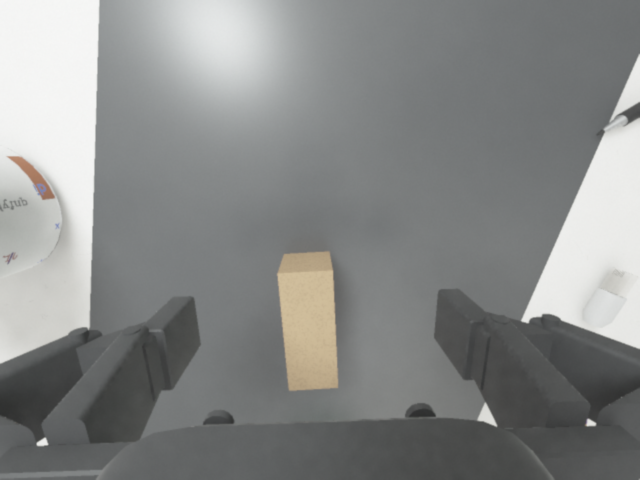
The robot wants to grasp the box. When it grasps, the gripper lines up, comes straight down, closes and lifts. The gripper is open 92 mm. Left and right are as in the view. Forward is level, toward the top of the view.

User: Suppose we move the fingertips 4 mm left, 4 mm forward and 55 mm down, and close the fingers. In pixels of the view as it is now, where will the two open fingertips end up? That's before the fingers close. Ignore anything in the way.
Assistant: (228, 264) and (390, 259)

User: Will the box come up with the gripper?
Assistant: Yes
